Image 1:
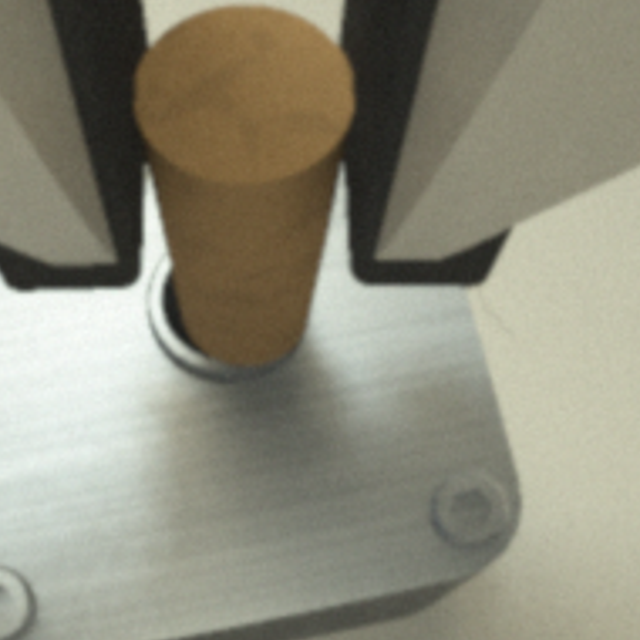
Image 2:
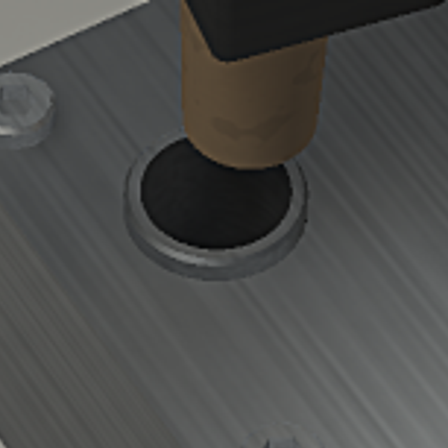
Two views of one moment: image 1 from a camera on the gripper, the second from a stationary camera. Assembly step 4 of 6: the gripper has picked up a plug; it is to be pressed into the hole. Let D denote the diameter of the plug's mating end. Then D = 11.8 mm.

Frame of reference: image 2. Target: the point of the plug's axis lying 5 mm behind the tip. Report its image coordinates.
[252, 74]
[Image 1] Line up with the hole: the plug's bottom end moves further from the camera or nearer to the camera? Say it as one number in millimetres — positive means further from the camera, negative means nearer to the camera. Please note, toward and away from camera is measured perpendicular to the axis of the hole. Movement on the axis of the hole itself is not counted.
3.4
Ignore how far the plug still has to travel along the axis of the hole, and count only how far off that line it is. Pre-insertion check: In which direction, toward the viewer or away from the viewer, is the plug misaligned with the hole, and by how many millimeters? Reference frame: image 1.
Toward the viewer, 3.4 mm
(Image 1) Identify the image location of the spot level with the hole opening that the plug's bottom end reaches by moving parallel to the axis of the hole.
[246, 331]
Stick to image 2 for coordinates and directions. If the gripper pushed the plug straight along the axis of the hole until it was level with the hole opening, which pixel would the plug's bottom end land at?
[247, 165]
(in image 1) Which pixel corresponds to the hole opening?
[228, 297]
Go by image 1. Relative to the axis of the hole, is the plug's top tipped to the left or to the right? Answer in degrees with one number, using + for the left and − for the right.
0
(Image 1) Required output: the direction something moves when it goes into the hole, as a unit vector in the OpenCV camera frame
[-0.02, 0.27, 0.96]
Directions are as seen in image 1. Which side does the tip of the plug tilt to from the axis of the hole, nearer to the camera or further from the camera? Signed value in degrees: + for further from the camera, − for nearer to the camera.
0
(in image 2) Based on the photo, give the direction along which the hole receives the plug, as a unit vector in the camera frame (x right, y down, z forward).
[0.02, 0.53, 0.85]
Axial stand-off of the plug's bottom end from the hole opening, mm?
5.9 mm
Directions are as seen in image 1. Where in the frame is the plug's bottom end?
[246, 305]
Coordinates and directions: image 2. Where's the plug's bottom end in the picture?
[249, 116]
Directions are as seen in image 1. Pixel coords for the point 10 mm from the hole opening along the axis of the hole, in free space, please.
[225, 249]
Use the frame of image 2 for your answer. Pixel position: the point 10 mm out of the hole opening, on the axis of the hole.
[219, 107]
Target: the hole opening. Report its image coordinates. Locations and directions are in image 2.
[216, 190]
